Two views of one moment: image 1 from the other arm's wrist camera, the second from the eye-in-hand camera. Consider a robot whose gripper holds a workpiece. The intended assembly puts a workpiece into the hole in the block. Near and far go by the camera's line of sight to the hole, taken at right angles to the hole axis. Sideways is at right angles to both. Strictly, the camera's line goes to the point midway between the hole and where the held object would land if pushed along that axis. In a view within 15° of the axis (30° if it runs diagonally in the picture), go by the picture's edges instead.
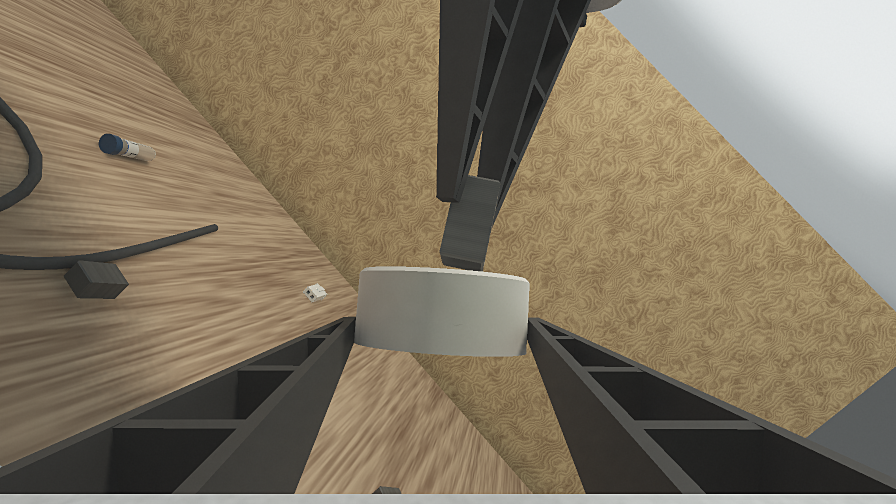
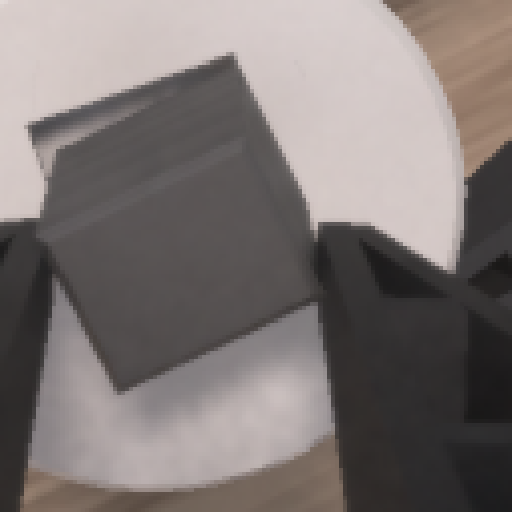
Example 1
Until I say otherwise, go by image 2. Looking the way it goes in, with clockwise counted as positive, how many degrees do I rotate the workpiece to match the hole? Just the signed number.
+8.5
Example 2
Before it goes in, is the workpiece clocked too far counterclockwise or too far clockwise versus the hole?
counterclockwise
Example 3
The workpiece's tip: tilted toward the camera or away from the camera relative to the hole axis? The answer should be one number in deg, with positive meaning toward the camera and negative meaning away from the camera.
-7.8
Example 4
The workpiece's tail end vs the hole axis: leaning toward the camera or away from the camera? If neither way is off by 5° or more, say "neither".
toward
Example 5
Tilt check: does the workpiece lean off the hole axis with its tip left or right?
right
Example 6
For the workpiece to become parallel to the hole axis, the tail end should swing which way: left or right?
right
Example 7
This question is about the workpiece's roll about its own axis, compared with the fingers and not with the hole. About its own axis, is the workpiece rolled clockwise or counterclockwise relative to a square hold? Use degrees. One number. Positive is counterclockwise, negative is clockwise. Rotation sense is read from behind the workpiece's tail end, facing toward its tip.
+26.7
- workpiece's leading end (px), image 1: (461, 264)
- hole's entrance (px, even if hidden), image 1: (462, 275)
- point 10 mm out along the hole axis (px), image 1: (464, 241)
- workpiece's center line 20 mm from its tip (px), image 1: (475, 198)
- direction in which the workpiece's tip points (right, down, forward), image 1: [-0.21, 0.96, -0.20]
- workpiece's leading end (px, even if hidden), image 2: (182, 174)
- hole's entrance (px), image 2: (156, 167)
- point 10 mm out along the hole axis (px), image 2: (175, 213)
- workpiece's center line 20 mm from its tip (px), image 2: (181, 251)
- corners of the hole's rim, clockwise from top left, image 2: (25, 124), (234, 52), (283, 209), (80, 281)
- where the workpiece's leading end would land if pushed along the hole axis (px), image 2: (176, 161)
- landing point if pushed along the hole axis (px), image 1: (461, 275)
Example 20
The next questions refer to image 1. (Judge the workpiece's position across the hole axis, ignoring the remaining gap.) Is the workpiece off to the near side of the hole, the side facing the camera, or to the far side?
near
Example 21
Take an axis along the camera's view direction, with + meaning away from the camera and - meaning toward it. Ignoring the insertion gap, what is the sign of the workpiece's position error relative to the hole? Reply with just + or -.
-
